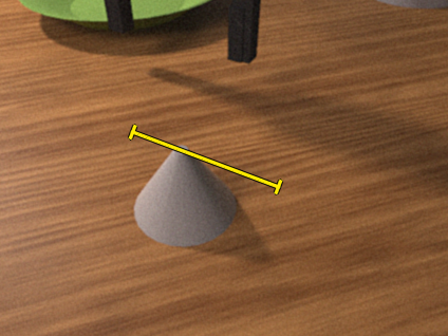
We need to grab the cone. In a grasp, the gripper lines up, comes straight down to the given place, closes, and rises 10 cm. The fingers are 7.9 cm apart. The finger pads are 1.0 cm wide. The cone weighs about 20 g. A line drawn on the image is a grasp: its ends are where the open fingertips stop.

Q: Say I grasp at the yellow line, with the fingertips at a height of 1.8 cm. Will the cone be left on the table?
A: Yes.
